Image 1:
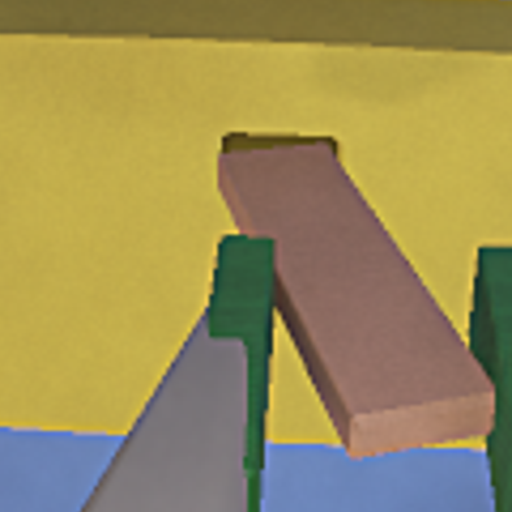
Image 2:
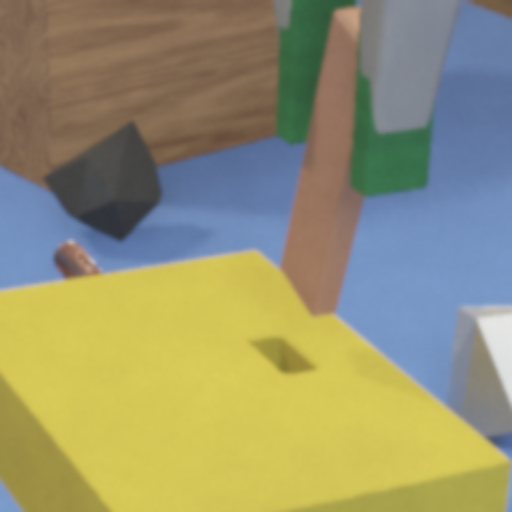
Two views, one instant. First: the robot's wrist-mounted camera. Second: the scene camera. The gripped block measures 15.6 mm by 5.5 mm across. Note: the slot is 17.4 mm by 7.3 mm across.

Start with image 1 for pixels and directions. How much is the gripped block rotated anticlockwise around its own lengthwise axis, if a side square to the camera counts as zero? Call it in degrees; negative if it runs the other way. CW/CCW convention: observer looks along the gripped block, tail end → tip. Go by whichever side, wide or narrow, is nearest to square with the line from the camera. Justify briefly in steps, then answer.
Across its tip, its midline runs from (221,168) to (320,158)
Square to the camera, that would run from (227,189) to (315,137)
So it's rolled about 28° clockwise
Answer: -28

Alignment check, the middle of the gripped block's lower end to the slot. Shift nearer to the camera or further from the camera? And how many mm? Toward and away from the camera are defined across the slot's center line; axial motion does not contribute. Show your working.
Image 1: tip at (271,163), slot at (279,159)
Image 2: tip at (306,293), slot at (283,352)
Let g be the gap along the axis, d the offset away from image 1's camera, and s the offset to the right in image 1
s ≈ -1.0 mm
In image 1 it looks 0.7 mm out along the axis: 0.44 g + 0.9 d + 0.01 s = 0.7
In image 2 it looks 11.8 mm out along the axis: 0.9 g - 0.17 d - 0.39 s = 11.8
Solving: g = 11.7 mm, d = -5.0 mm
Answer: Further, 5.0 mm

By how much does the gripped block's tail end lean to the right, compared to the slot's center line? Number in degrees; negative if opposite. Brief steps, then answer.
Tip at (271,163)
50 mm back along its center line: (397,378)
If it were straight, that would be at (248,384)
The difference has a component of 148.5 px to the right
At about 9.82 px/mm, that's 148.5 / 9.82 = 15.1 mm
Its tail end leans asin(15.1 / 50) = 18° that way, so its tip points to the left
Answer: 18
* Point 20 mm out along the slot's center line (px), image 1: (272,225)
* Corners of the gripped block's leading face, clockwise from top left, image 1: (221,155), (321,145), (320,171), (221,181)
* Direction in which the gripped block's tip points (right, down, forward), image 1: [-0.31, -0.47, 0.83]
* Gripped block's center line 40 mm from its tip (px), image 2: (346,122)
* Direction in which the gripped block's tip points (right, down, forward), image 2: [-0.15, 0.66, 0.73]
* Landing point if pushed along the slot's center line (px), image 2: (304,347)
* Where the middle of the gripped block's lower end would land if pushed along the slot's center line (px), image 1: (275,127)
